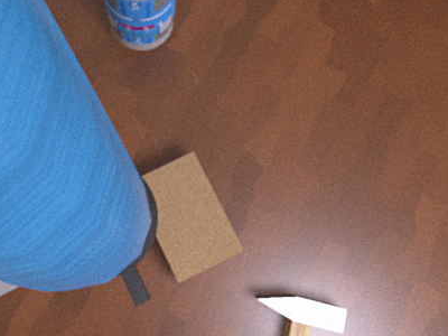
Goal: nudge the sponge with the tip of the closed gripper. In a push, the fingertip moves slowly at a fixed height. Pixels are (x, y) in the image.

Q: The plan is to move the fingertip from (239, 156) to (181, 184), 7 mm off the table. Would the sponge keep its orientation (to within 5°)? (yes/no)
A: no

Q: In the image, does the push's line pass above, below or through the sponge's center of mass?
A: Above it

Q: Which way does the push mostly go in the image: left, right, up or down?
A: left
